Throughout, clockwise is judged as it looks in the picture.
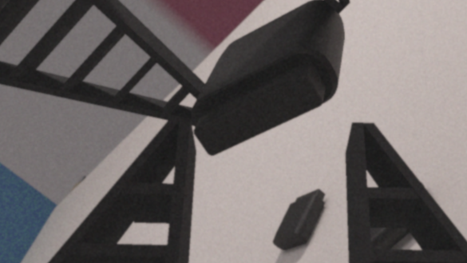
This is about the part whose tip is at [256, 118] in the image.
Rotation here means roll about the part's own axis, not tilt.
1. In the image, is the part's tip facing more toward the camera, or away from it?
toward

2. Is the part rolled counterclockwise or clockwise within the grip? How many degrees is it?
15° clockwise
